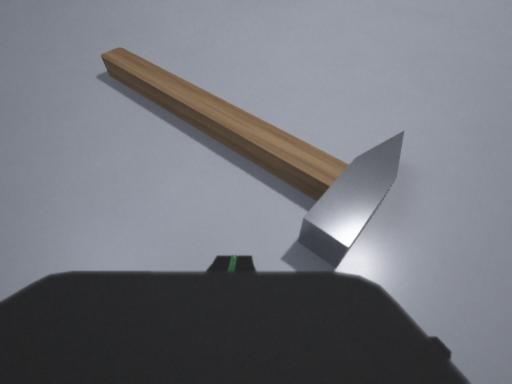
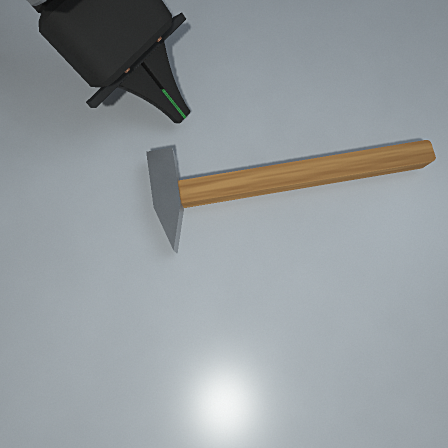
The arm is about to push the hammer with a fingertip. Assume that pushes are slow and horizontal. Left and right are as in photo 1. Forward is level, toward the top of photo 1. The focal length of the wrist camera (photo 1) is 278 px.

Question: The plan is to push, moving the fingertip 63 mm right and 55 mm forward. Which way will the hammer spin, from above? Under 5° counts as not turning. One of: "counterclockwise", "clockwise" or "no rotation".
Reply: counterclockwise
